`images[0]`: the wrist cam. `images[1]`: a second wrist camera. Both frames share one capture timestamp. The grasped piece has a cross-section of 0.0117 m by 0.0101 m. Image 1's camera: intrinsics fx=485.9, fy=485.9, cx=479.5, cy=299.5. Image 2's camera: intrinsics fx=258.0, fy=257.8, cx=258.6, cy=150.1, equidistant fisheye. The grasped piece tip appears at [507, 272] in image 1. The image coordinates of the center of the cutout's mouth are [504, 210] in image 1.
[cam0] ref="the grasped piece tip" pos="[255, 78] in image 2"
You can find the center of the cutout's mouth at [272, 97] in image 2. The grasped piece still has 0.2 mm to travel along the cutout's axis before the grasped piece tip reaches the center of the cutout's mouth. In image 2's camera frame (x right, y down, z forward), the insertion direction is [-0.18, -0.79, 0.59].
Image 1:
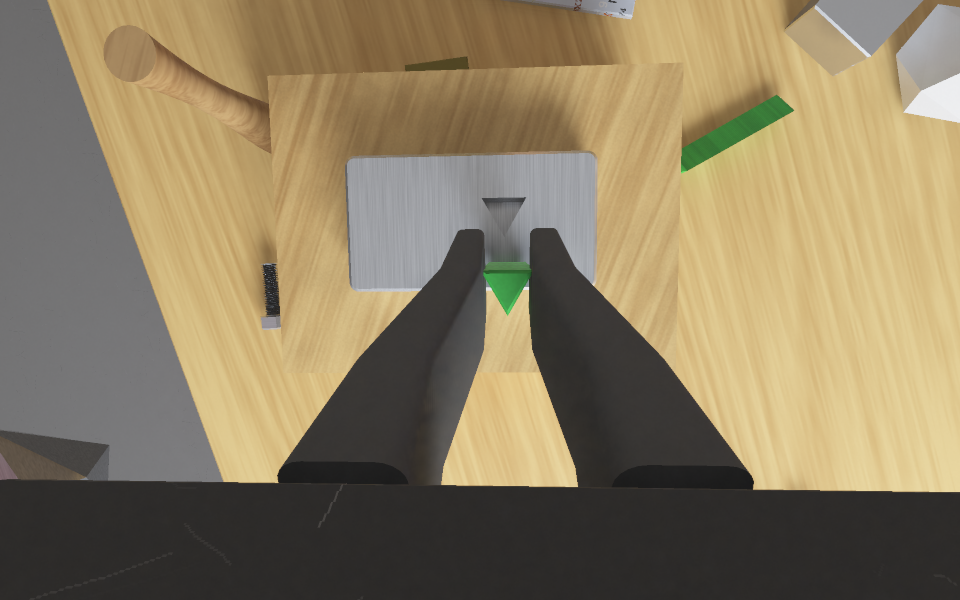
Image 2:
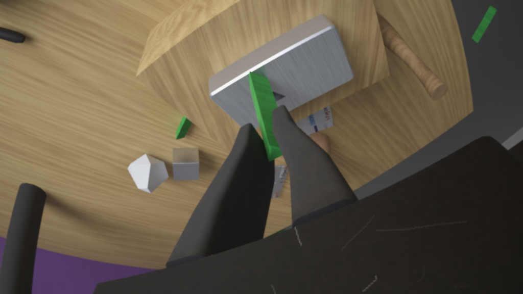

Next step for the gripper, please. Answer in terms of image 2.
Shift the grasped piece 6 mm right and 19 mm away from the camera. Then push it straight in.
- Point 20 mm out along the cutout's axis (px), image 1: [504, 204]
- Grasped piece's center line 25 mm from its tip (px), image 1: [507, 277]
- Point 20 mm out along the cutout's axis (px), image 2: [280, 121]
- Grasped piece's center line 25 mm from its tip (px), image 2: [263, 107]
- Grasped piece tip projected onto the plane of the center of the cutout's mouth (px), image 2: [255, 77]
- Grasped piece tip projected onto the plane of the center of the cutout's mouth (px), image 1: [507, 272]
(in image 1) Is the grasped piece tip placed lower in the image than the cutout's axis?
Yes
